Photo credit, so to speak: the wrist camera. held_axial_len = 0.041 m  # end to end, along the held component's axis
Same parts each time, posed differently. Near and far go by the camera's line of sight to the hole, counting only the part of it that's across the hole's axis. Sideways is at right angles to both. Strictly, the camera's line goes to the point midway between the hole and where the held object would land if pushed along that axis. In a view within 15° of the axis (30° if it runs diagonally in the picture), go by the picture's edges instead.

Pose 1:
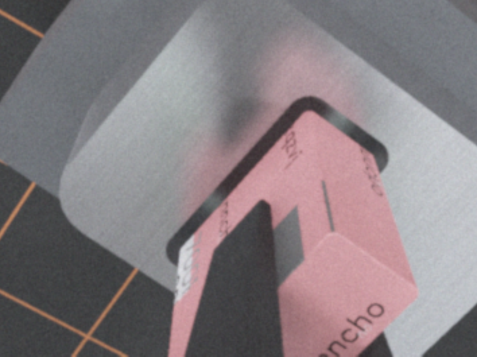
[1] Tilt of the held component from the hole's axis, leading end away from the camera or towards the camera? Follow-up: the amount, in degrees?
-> 0°

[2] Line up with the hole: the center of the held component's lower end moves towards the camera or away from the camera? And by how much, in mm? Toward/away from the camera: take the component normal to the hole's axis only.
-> 0.0 mm

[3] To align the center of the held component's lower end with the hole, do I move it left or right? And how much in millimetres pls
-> 0.0 mm

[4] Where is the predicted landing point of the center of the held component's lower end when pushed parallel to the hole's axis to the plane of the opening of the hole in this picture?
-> (274, 205)

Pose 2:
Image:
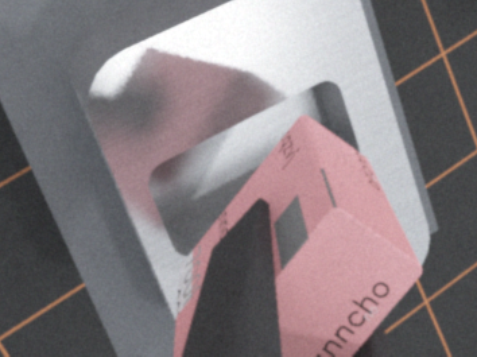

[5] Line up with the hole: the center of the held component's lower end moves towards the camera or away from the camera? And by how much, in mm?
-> Towards, 0.6 mm

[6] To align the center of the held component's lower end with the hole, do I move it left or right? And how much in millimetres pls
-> Right, 5.2 mm

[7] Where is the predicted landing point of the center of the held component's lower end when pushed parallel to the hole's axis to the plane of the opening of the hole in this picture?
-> (245, 183)

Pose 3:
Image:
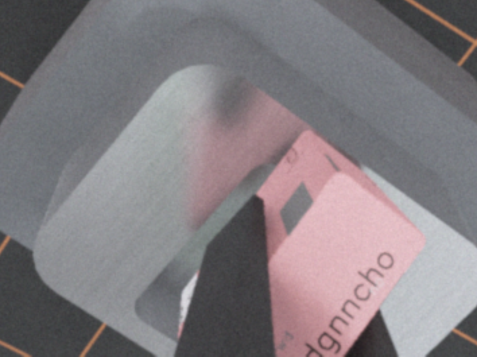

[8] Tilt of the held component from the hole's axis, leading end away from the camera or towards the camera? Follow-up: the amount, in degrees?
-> Away, 19°

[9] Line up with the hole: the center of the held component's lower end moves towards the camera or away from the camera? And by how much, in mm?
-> Away, 12.3 mm

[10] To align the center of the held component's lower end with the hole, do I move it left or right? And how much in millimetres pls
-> Left, 9.8 mm

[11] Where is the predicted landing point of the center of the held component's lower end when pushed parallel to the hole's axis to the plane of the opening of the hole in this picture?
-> (275, 216)

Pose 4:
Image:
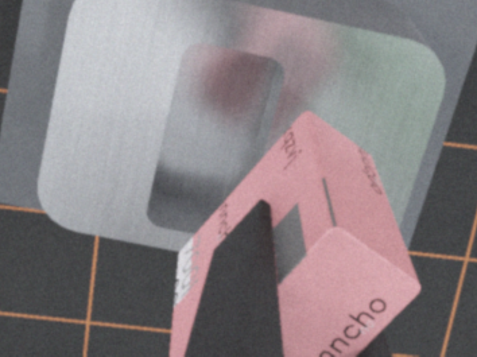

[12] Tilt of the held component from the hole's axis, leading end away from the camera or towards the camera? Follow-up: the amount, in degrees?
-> 0°

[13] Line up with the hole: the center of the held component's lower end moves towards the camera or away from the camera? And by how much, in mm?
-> Towards, 2.1 mm

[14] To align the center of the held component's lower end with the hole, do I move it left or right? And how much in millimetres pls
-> Left, 13.5 mm

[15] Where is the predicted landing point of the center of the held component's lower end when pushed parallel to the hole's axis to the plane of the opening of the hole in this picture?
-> (267, 150)
